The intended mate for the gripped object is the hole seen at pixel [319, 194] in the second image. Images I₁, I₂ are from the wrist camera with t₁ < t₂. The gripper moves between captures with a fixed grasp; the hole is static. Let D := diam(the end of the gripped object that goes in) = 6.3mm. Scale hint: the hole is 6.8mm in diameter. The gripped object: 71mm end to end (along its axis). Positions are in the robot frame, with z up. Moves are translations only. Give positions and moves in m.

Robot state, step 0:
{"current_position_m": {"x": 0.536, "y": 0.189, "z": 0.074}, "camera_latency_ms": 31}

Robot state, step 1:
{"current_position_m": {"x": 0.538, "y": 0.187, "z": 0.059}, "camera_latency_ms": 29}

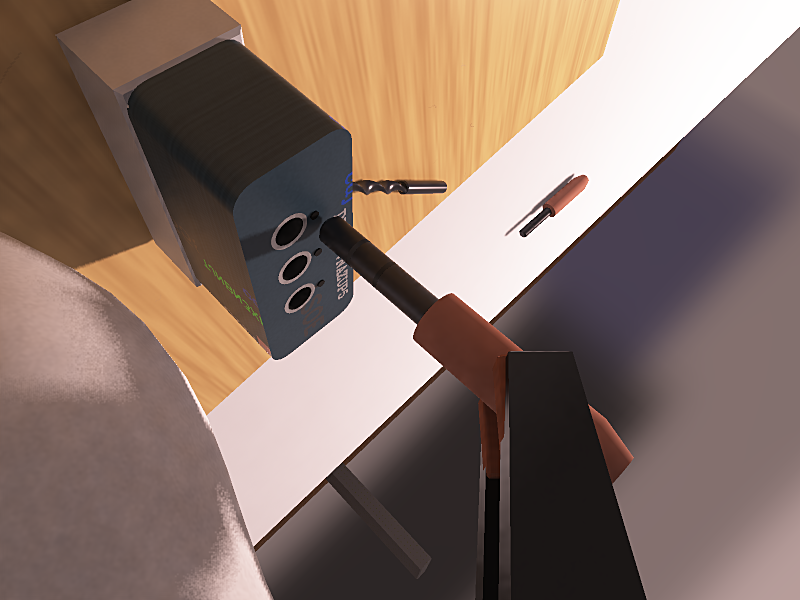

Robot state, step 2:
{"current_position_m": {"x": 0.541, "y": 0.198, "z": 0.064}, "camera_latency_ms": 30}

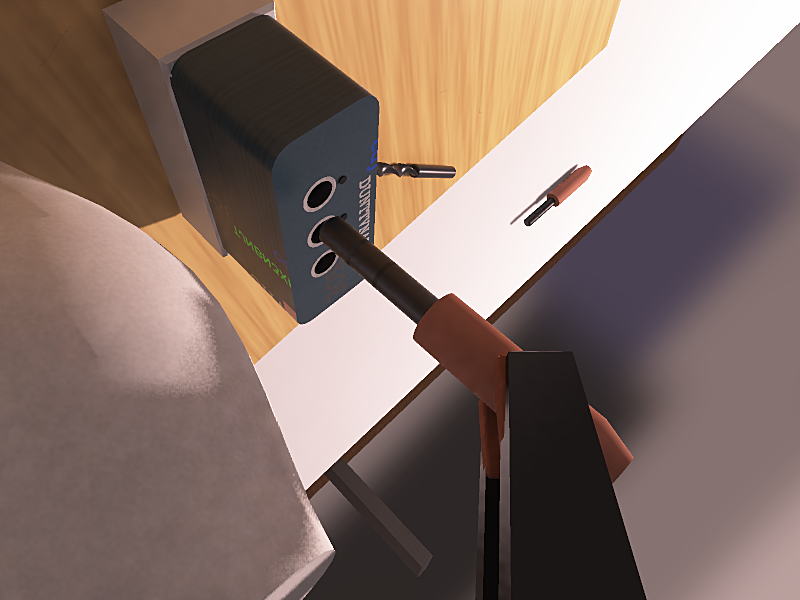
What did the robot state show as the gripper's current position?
{"x": 0.541, "y": 0.198, "z": 0.064}
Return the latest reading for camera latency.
30 ms
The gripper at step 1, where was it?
{"x": 0.538, "y": 0.187, "z": 0.059}
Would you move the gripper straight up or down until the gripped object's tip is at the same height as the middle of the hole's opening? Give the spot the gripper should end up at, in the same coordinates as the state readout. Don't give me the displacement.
{"x": 0.541, "y": 0.198, "z": 0.058}
